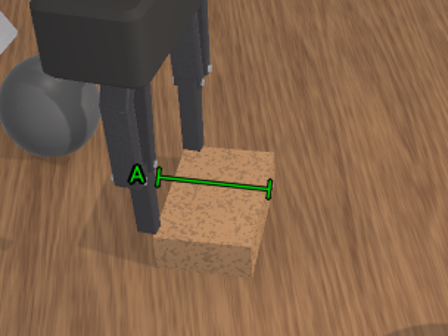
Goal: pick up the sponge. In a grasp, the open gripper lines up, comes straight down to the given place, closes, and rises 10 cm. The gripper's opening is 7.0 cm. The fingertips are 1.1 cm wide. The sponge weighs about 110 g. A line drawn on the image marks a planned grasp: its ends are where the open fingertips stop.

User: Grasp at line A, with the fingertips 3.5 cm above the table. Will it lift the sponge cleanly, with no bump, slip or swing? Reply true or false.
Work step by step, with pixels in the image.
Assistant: Open fingertips: (158, 177) and (269, 189)
Way in: clear.
Between the pads: nothing. They close 1.0 cm short of it.
Answer: false
